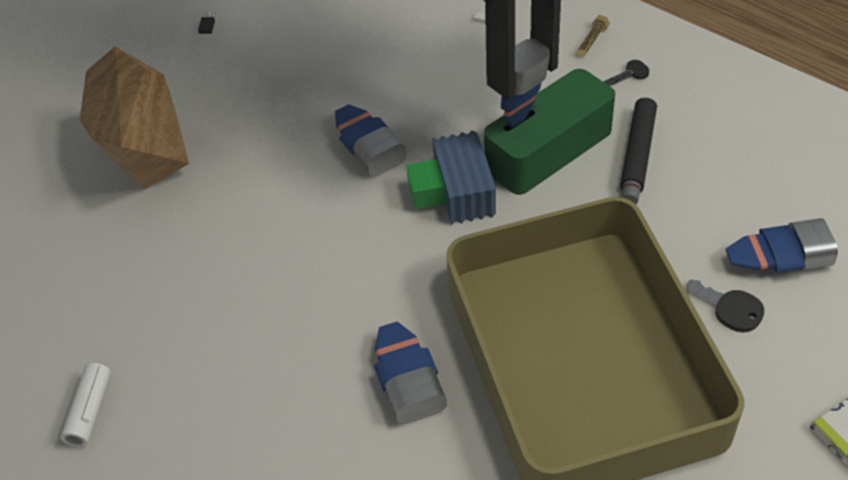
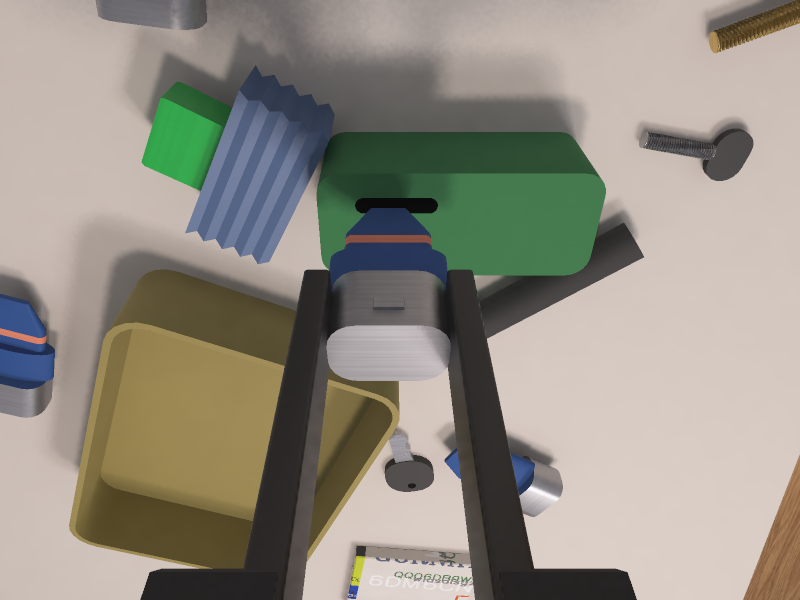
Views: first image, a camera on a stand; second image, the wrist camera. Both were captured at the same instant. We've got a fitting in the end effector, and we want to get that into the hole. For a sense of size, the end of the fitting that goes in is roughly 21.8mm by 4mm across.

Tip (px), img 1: [517, 122]
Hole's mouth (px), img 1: [519, 120]
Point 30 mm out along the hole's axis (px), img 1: [519, 80]
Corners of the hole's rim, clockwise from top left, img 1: [501, 128], [531, 108], [536, 113], [507, 132]
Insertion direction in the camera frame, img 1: [0.06, 0.63, 0.77]
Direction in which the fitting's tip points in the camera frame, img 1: [-0.01, 0.57, 0.82]
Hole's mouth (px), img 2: [396, 205]
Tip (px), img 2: [388, 211]
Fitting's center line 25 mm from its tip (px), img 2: [388, 270]
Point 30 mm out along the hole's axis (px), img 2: [397, 267]
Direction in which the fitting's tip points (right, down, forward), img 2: [0.00, -0.68, 0.73]
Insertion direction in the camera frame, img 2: [0.00, -0.60, 0.80]
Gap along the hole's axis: 1 mm
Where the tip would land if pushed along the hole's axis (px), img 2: [388, 209]
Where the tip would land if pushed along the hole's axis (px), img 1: [517, 123]
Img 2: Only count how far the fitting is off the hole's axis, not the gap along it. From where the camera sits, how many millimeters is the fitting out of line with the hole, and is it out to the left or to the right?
2 mm, to the left
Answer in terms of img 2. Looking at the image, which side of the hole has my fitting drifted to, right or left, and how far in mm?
Left, 2 mm
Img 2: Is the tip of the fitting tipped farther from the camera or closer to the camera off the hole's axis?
Closer
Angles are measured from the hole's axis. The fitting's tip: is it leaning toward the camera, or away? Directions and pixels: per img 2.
toward
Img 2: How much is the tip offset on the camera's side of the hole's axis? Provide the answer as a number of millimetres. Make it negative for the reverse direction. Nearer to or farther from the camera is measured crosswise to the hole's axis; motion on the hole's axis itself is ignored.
-1
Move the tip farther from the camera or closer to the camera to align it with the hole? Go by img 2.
Closer
